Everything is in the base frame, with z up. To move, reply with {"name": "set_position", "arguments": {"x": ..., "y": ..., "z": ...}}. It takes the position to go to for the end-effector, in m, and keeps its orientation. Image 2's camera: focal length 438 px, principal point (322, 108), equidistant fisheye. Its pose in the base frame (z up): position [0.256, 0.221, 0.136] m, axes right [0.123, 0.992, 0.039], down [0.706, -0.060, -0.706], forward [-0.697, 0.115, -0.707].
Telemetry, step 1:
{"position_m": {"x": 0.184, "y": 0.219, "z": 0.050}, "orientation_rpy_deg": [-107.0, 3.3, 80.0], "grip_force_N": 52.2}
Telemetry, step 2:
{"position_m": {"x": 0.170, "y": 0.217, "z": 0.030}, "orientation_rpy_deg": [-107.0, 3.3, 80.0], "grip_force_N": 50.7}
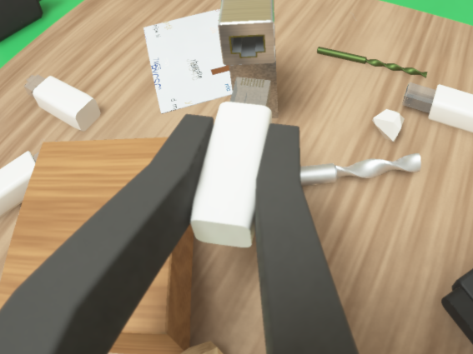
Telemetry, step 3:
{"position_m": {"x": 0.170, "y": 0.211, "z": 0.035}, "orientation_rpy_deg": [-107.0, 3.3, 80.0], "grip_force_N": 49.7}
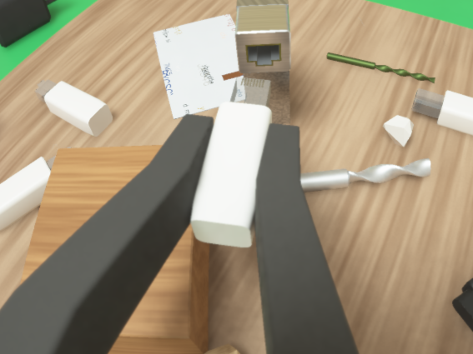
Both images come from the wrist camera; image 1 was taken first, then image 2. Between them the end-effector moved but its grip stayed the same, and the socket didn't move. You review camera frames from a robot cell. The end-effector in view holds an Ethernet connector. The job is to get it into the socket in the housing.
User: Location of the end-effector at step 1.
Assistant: {"x": 0.184, "y": 0.219, "z": 0.050}
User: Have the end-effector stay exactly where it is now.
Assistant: {"name": "set_position", "arguments": {"x": 0.170, "y": 0.211, "z": 0.035}}
